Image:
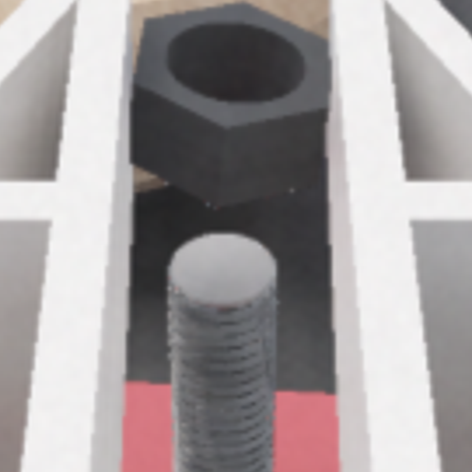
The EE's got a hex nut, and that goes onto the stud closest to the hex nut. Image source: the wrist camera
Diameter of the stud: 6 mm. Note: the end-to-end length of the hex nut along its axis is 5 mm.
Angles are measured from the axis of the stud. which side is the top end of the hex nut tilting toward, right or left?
right
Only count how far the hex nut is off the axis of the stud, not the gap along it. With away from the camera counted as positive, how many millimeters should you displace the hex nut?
2.4 mm
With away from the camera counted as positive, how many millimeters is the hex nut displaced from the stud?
-2.4 mm
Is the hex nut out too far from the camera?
No
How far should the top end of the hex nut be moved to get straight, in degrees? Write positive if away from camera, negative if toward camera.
-3.1°
